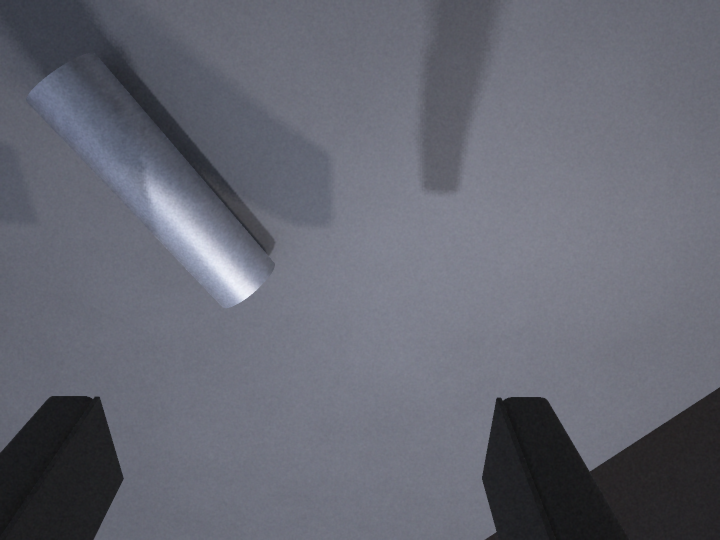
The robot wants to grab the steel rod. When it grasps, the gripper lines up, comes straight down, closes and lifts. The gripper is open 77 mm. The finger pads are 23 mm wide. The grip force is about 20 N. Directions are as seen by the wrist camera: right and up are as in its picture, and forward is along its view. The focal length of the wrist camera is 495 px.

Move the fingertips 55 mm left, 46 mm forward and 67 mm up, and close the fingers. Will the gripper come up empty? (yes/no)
no
